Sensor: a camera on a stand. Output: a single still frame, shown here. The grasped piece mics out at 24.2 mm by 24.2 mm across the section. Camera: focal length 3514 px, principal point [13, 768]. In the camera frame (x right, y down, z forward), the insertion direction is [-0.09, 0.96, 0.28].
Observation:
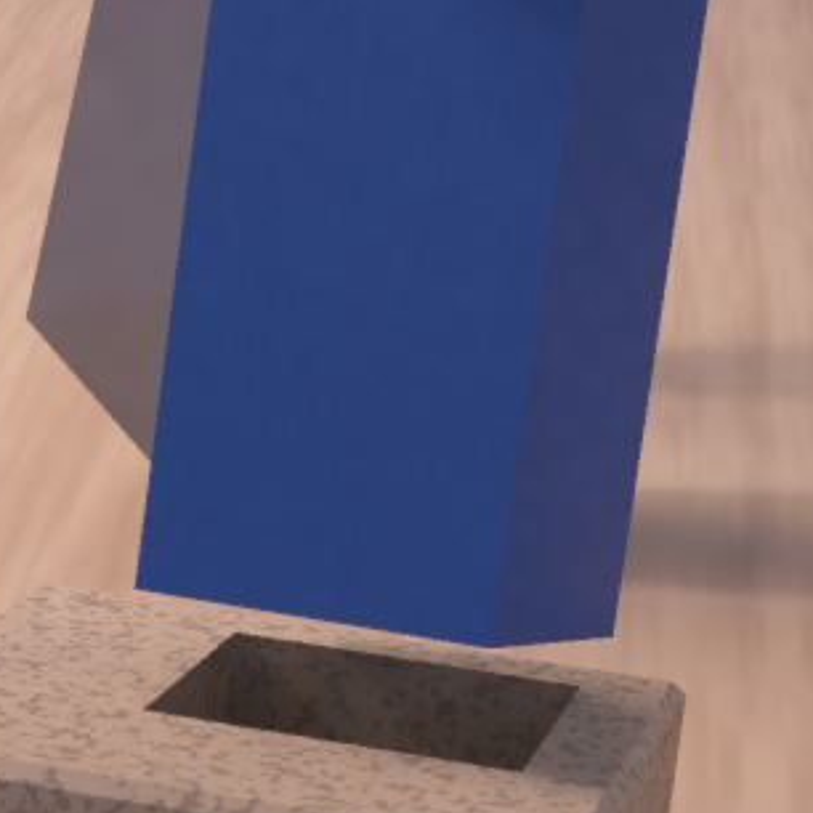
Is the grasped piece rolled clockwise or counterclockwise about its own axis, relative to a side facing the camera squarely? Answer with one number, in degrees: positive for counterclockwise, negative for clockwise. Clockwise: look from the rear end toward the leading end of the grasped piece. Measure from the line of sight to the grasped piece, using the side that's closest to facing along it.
-21
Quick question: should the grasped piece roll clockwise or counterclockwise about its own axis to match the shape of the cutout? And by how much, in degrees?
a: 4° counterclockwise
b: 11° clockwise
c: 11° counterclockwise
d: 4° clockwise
c
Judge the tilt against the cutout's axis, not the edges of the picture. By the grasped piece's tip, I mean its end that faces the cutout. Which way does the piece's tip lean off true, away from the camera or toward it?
Toward
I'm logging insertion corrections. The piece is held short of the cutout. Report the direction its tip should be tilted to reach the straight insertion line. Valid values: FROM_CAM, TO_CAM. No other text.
FROM_CAM
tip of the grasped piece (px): [379, 613]
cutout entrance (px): [369, 697]
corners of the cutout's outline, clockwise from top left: [142, 710], [235, 631], [581, 686], [521, 772]
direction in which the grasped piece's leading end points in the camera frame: [-0.12, 0.98, 0.13]
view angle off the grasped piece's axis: 86°
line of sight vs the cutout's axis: 76°
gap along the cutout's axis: 6 mm
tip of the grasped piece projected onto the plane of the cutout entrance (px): [369, 697]
